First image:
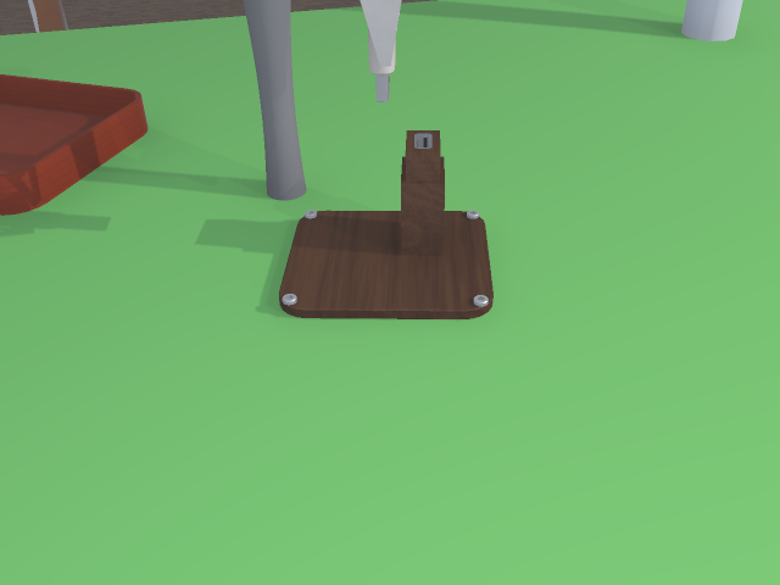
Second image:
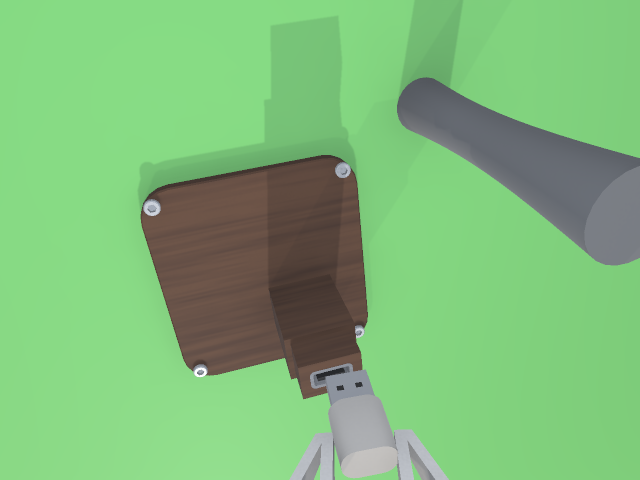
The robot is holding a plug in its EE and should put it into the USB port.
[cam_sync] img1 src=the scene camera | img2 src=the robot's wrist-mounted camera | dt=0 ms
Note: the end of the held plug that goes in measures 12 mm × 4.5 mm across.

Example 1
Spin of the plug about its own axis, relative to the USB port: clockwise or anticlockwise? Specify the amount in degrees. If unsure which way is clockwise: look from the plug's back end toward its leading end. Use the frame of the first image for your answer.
1 degree clockwise
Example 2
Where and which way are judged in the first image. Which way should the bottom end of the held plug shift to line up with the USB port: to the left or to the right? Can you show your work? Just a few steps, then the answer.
Leading end at x=383, y=95, USB port at x=423, y=140
Gap along the axis ≈ 19.1 mm
Pushed straight in, it lands at x=384, y=140
Its miss has a component of 38.8 px to the left
Scale that way ≈ 2.42 px/mm
Offset = 38.8 / 2.42 = 16.0 mm
Final answer: Right
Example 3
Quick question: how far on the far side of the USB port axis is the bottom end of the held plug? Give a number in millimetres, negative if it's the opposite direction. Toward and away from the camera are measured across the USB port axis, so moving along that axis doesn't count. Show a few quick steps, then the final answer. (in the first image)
The first image: leading end at x=383, y=95, USB port at x=423, y=140
The second image: leading end at x=346, y=378, USB port at x=331, y=375
Let g be the gap along the axis, d the offset away from the first image's camera, and s the offset to the right in the first image
s ≈ -16.0 mm
In the first image it looks 17.8 mm out along the axis: 0.91 g + 0.4 d + 0.01 s = 17.8
In the second image it looks 3.6 mm across the axis (right is positive): 0.99 d - 0.15 s = 3.6
Solving: g = 19.2 mm, d = 1.2 mm
Final answer: 1.2
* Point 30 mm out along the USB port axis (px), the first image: x=423, y=69
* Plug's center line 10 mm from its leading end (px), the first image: x=382, y=72
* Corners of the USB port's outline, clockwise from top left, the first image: x=417, y=134, x=429, y=134, x=429, y=147, x=416, y=147
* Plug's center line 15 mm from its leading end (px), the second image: x=357, y=417
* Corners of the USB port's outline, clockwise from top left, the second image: x=313, y=375, x=349, y=365, x=350, y=376, x=314, y=386
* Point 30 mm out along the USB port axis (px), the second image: x=359, y=445
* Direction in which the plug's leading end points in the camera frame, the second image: [-0.15, -0.47, 0.87]
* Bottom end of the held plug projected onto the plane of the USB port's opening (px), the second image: x=329, y=338
